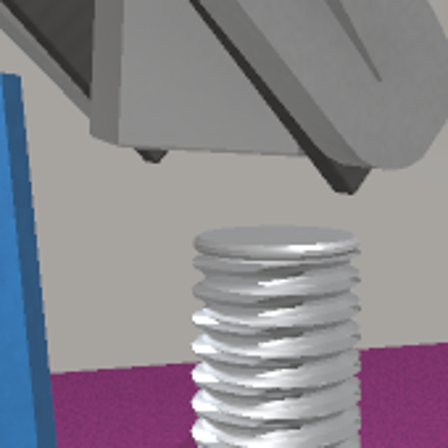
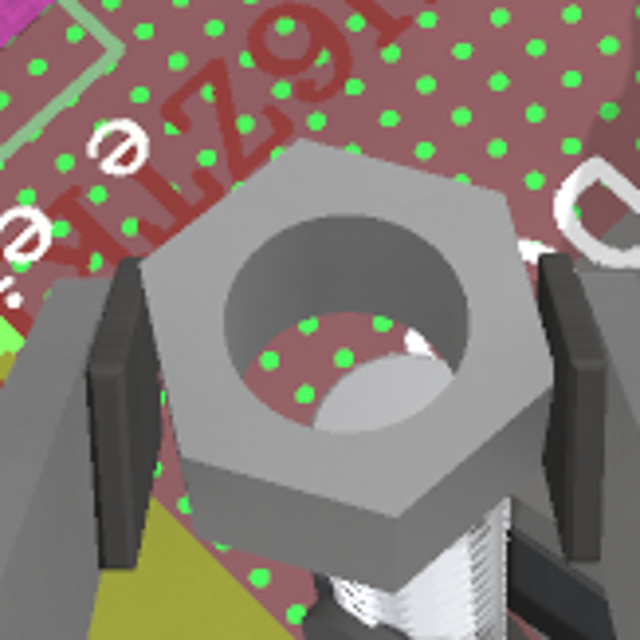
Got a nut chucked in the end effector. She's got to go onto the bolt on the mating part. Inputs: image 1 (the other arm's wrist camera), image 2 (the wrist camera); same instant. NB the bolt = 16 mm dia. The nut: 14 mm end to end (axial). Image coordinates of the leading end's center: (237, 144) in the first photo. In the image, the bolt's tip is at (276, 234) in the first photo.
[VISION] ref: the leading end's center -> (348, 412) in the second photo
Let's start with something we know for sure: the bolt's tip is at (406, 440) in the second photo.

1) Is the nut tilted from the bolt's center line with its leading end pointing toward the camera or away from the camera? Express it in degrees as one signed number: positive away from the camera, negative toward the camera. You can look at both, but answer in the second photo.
-1
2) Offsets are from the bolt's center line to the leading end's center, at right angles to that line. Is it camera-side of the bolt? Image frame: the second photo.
Yes.
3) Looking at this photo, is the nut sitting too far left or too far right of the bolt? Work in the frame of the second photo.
It's sitting too far left.
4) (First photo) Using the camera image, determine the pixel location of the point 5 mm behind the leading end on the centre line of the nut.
(239, 92)
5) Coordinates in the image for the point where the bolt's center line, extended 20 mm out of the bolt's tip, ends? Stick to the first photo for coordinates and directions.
(276, 19)
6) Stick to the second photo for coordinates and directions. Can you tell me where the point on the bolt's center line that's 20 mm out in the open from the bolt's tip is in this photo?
(395, 314)
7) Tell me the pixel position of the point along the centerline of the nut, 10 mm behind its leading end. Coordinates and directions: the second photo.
(347, 346)
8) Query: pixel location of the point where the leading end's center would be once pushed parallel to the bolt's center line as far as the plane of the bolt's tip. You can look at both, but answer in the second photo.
(355, 460)
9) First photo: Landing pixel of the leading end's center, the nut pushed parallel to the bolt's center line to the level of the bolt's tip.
(237, 232)
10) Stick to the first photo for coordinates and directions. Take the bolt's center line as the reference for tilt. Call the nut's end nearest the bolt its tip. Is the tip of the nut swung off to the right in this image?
No.
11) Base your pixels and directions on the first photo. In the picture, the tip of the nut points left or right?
left
